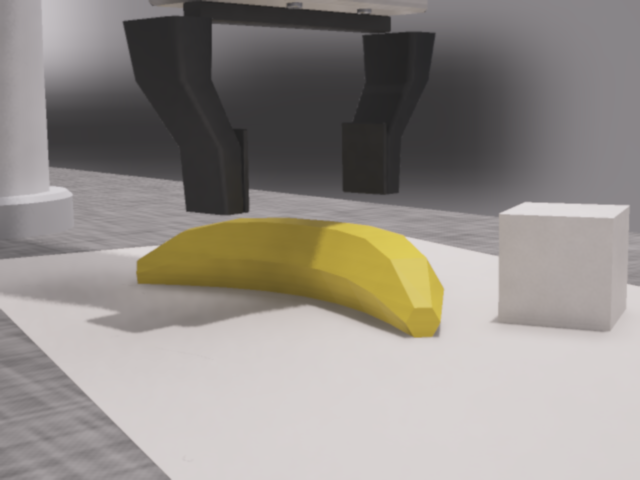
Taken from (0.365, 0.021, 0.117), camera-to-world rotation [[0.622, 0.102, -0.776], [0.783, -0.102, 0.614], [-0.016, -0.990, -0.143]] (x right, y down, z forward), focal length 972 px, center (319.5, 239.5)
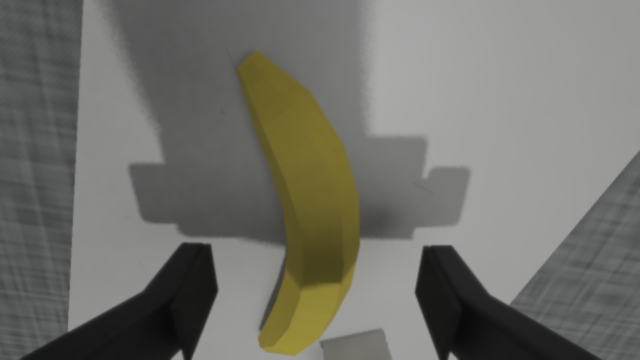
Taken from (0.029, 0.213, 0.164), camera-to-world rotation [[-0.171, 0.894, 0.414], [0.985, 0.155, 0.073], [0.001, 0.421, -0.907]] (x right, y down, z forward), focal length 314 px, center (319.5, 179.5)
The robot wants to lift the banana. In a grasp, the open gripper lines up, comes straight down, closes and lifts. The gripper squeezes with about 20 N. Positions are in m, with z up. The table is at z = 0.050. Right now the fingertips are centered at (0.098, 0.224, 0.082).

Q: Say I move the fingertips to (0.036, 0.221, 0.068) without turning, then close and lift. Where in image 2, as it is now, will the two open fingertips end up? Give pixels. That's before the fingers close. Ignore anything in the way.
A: (227, 63) and (458, 66)

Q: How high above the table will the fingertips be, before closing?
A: 0.018 m

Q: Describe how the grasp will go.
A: A finger catches its edge, and pushes it aside.
